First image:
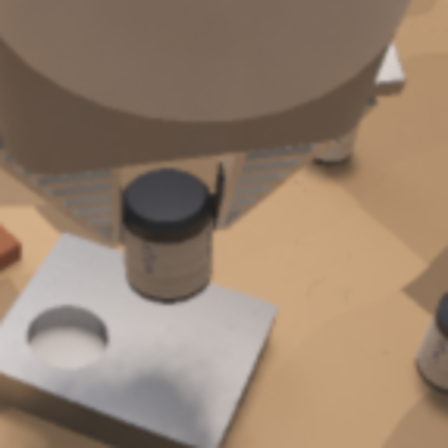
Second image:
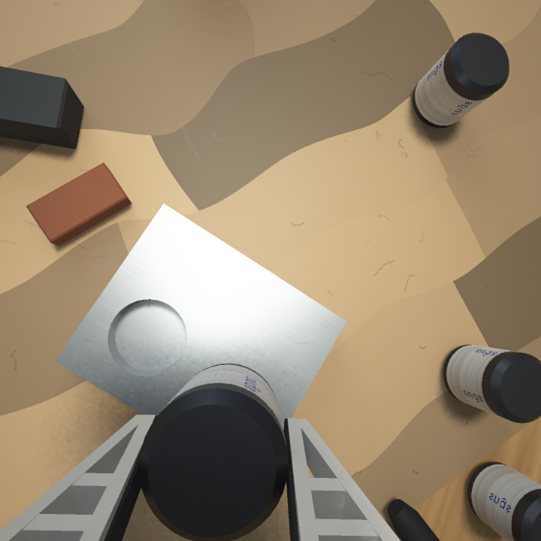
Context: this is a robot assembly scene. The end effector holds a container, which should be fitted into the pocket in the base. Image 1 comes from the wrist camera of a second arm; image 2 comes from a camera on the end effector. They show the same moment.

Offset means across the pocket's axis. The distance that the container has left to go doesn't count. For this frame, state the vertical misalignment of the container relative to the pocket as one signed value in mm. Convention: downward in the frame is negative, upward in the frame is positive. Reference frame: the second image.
-14.1 mm
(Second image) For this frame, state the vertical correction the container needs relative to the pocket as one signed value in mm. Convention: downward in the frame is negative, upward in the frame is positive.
+14.1 mm
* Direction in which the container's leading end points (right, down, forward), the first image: [0.08, 0.74, 0.67]
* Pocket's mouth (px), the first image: (67, 336)
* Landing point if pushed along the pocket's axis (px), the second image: (223, 379)
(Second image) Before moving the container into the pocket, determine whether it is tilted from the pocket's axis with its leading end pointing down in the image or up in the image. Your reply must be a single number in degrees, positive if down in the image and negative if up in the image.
0
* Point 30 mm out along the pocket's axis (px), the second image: (127, 348)
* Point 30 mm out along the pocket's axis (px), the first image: (69, 269)
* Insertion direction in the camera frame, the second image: [-0.14, 0.08, 0.99]
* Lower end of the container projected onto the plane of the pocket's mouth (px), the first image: (156, 365)
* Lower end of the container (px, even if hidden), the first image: (169, 276)
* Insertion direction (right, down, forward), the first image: [-0.04, 0.74, 0.67]
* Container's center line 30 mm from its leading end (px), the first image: (166, 195)
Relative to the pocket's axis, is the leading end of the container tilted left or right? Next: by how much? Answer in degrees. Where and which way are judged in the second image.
Right, 6 degrees
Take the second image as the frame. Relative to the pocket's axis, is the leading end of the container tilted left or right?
Right
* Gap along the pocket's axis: 39.5 mm
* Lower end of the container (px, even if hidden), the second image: (228, 413)
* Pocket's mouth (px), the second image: (147, 337)
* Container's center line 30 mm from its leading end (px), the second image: (212, 468)
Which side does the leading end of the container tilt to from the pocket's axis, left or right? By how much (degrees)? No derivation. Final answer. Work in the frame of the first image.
Right, 6 degrees
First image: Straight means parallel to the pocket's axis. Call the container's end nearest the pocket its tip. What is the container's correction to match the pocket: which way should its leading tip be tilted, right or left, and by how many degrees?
Left, 6 degrees
